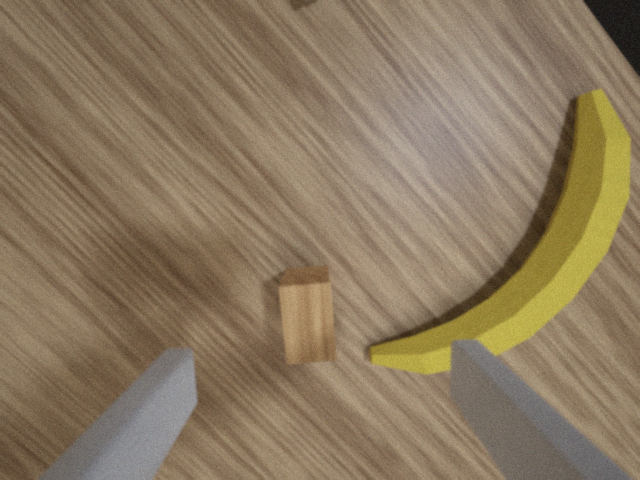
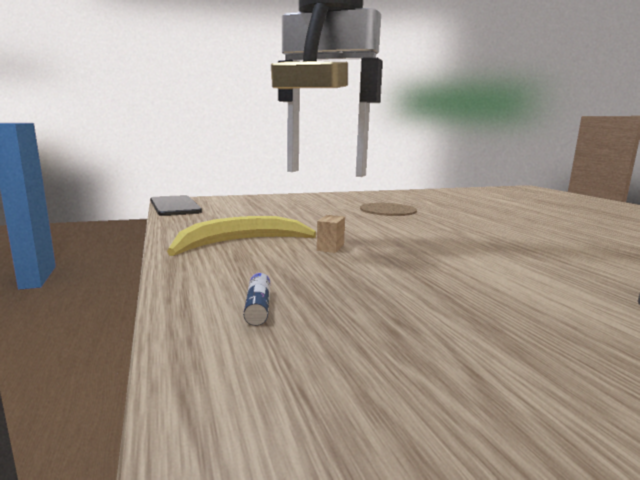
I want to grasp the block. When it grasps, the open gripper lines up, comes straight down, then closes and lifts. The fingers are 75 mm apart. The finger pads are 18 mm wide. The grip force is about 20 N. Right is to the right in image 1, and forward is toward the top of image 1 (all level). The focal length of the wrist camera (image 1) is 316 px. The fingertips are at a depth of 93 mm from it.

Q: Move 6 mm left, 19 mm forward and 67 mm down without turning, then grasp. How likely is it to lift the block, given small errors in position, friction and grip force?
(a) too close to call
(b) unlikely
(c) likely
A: a

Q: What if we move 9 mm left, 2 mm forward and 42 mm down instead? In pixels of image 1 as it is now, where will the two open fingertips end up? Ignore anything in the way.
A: (212, 315) and (388, 310)

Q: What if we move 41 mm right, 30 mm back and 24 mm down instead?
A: (331, 413) and (525, 407)

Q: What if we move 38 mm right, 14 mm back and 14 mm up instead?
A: (326, 456) and (617, 447)

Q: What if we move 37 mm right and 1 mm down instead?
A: (321, 373) and (572, 366)
